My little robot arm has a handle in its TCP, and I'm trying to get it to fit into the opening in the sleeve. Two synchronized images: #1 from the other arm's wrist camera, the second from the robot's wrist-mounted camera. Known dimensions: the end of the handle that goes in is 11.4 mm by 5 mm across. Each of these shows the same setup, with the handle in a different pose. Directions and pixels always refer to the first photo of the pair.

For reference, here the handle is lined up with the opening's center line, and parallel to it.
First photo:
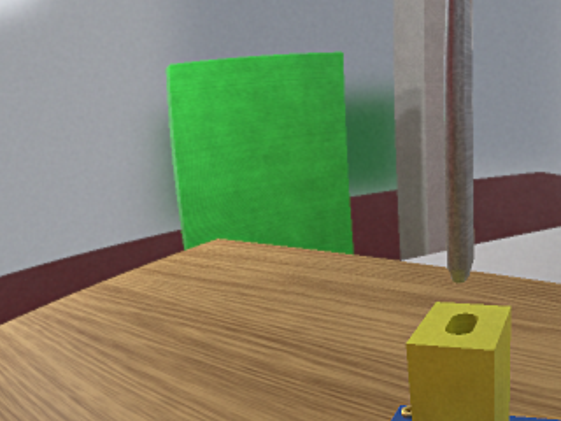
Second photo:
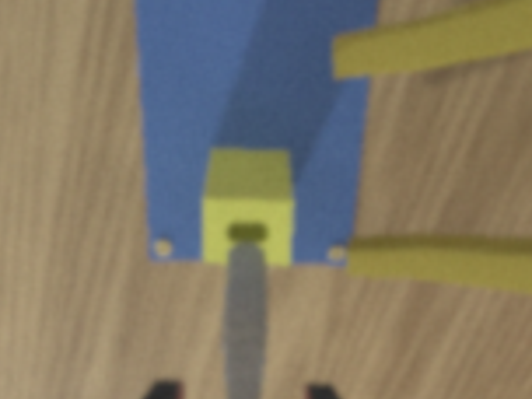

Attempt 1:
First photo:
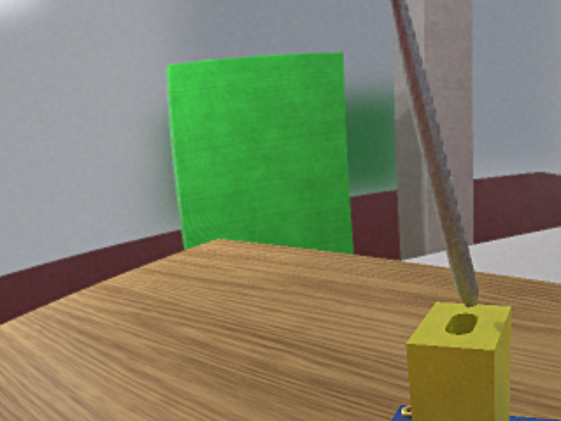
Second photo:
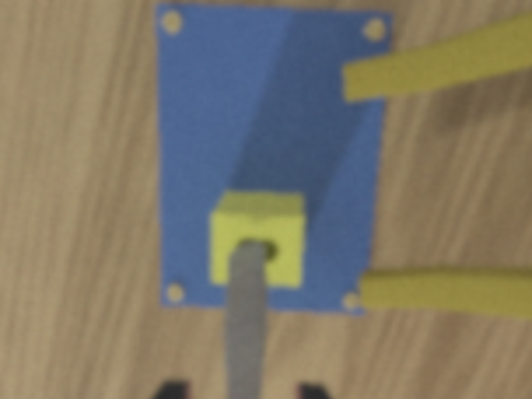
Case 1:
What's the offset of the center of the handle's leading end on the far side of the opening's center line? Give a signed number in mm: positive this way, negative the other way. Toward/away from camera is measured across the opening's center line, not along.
2.3

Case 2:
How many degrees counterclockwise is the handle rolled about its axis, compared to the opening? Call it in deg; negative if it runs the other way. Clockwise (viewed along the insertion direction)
22

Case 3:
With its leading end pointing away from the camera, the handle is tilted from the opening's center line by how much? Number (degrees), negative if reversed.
0

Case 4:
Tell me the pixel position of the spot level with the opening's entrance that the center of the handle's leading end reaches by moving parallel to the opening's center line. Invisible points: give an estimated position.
(470, 319)

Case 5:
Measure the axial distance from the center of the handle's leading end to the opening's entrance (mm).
4.7
